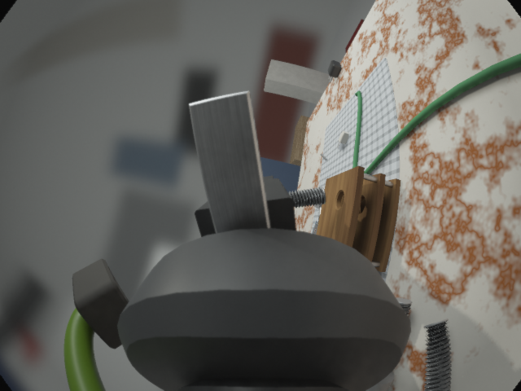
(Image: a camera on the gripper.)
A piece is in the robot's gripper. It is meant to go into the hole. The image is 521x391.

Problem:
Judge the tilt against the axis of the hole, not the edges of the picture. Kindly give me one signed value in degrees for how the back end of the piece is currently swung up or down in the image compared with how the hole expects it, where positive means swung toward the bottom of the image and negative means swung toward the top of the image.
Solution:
+20°

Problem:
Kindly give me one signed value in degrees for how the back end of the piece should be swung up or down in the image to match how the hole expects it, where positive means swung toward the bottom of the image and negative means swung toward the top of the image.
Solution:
-20°

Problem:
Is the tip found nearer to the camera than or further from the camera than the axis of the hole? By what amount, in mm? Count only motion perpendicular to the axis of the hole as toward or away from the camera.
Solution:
Hard to tell from this view: somewhere between 4.0 mm nearer and 6.0 mm further. A closer look or another angle would help.
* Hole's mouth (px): (339, 199)
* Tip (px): (323, 195)
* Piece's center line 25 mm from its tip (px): (295, 199)
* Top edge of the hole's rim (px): (341, 191)
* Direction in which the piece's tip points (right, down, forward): [0.99, -0.13, -0.06]
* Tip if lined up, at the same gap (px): (323, 196)
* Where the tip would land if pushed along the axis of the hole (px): (340, 199)
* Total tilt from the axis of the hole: 21°
